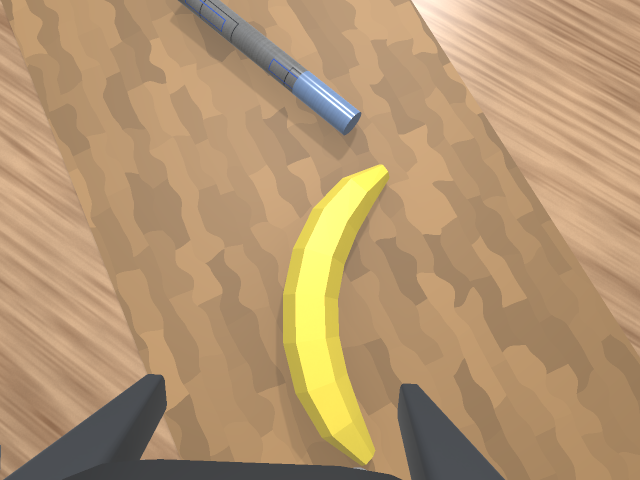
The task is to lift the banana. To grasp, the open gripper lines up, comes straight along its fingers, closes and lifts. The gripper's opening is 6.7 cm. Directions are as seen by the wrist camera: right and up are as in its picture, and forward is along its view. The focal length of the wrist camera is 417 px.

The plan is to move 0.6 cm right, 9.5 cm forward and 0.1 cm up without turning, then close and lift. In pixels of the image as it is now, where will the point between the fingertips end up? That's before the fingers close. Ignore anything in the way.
(310, 324)

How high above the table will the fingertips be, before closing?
1.2 cm

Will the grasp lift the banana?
Yes

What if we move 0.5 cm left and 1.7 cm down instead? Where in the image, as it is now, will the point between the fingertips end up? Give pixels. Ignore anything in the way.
(264, 453)

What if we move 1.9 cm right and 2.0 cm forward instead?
(344, 374)
